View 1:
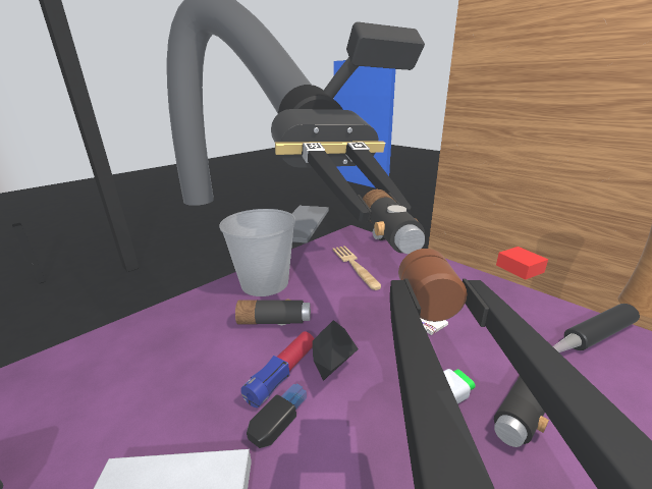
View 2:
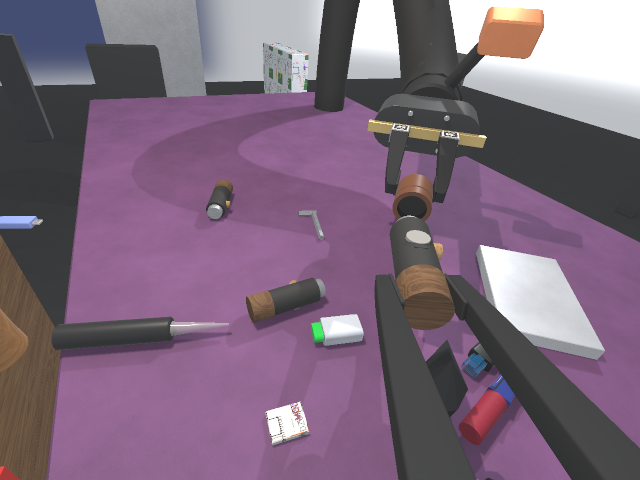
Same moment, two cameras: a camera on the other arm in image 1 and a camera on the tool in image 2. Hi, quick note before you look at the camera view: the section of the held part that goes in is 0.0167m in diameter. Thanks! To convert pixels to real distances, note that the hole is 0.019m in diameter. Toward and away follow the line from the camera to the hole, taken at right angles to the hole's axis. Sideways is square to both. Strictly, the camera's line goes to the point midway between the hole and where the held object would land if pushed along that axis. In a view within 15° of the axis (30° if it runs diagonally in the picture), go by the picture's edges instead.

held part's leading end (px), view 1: (412, 242)
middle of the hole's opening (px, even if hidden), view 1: (422, 270)
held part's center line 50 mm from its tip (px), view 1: (383, 211)
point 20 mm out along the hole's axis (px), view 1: (413, 254)
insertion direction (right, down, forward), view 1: [0.00, 0.39, -0.92]
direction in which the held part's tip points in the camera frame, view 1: [0.19, 0.44, -0.88]
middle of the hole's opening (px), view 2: (411, 208)
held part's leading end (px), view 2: (407, 227)
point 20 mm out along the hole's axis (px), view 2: (409, 225)
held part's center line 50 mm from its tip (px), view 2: (420, 284)
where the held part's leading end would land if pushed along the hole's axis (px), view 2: (411, 203)
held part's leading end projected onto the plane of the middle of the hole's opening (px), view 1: (425, 263)
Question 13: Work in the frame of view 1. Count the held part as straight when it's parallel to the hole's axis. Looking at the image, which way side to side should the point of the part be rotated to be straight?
Left
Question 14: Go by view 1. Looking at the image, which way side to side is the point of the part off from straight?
Right
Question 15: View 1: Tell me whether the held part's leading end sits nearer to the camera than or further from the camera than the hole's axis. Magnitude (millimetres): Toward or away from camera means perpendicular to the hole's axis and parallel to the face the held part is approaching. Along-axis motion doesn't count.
nearer, 3.0 mm
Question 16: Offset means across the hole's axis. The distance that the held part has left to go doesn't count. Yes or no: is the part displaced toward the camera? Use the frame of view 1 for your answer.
Yes
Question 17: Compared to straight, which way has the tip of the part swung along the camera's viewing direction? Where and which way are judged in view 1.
Away from the camera
